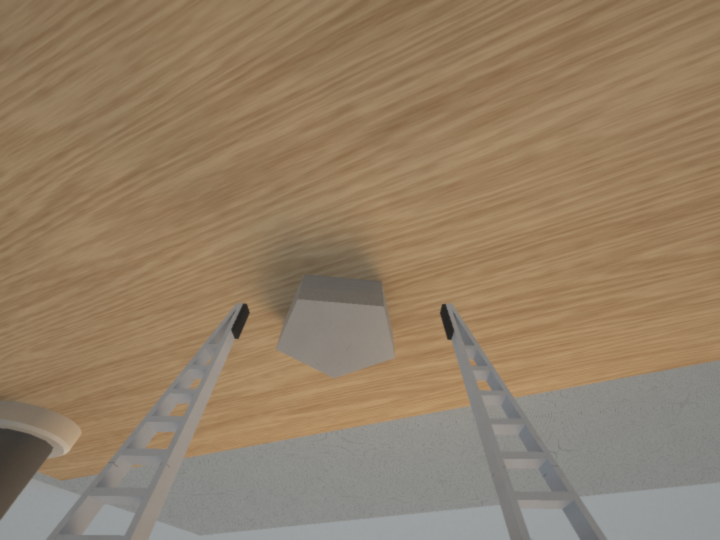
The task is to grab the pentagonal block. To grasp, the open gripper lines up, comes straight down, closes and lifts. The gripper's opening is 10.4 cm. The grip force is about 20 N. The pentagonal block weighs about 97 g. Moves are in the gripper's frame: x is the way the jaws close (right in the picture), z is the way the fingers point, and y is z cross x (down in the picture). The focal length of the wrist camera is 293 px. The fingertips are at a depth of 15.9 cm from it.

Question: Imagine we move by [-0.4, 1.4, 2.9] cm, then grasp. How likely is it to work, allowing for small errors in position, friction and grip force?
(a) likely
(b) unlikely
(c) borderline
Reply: a

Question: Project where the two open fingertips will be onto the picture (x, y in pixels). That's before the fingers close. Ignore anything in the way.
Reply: [262, 291] and [421, 291]

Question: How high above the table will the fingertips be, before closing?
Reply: 0.8 cm
